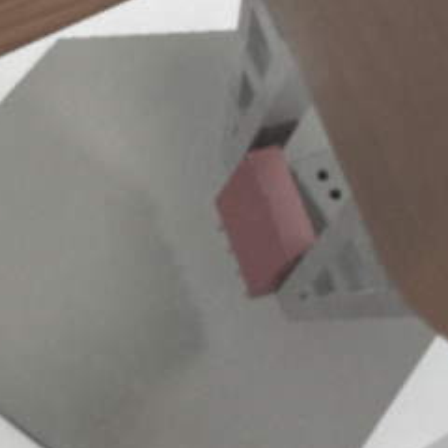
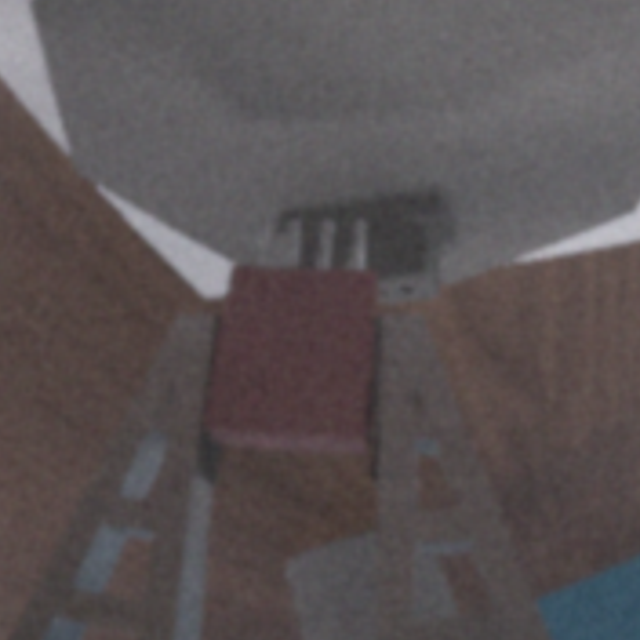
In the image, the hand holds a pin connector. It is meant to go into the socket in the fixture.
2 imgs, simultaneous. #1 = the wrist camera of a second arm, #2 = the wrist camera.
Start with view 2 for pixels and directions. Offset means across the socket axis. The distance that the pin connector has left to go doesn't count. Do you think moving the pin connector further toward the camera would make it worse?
Yes
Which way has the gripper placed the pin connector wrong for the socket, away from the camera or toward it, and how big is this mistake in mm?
Toward the camera, 18.5 mm.
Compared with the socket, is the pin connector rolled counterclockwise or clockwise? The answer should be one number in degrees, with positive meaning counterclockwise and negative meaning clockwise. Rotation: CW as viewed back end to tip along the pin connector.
-11
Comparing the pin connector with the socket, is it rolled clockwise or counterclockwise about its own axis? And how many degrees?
11° clockwise
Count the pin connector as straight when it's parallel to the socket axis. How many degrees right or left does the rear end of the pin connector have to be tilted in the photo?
2° right.
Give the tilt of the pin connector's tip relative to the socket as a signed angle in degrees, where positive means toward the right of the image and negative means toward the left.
+2°
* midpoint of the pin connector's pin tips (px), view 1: [234, 261]
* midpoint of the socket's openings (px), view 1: [342, 203]
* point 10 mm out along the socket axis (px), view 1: [364, 176]
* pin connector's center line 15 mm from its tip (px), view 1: [262, 226]
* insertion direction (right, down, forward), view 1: [-0.19, 0.35, 0.92]
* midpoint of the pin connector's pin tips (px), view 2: [312, 222]
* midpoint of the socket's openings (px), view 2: [366, 295]
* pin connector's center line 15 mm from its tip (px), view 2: [297, 348]
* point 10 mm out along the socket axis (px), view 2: [365, 367]
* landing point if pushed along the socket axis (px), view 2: [312, 219]
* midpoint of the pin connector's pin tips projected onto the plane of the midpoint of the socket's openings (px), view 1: [233, 262]
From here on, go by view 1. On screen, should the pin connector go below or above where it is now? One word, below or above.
above
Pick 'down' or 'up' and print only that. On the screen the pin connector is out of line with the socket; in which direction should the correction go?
up
